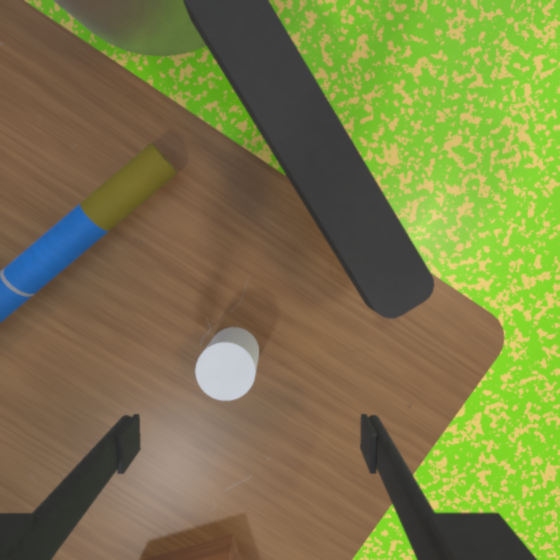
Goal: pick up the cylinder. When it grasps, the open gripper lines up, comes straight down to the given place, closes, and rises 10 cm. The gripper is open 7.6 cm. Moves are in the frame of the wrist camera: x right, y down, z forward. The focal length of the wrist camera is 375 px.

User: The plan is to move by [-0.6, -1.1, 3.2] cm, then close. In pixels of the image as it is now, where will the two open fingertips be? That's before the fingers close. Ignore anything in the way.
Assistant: [154, 377] and [331, 377]

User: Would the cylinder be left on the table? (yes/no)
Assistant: no
